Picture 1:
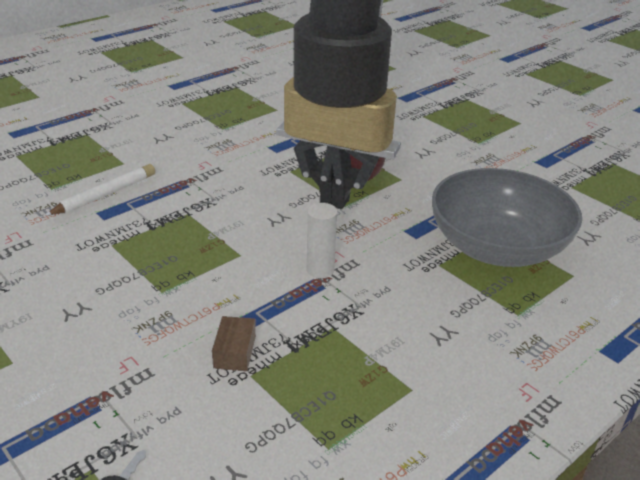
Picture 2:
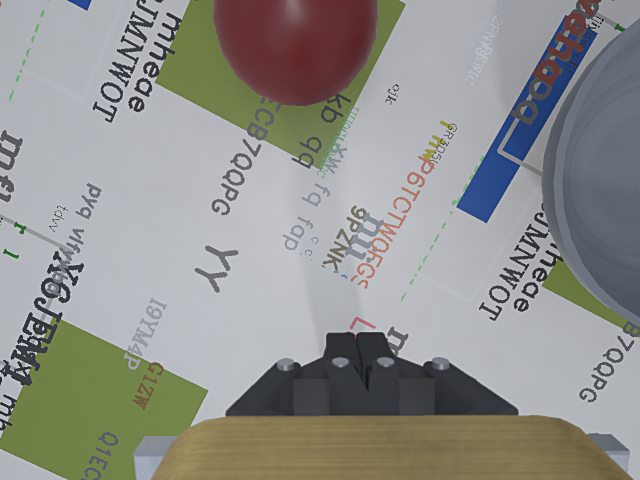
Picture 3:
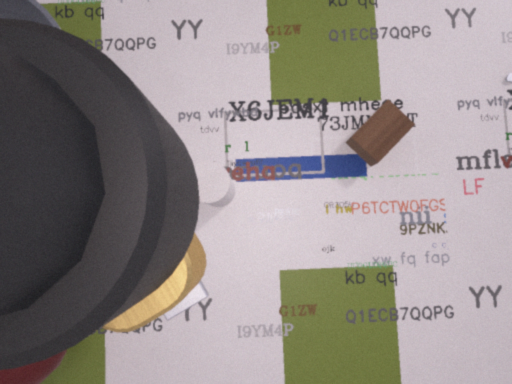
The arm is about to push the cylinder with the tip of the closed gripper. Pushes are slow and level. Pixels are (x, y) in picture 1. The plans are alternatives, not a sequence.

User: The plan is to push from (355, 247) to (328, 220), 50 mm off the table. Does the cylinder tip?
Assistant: Yes

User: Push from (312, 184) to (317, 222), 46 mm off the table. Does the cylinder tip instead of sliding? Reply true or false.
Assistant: true
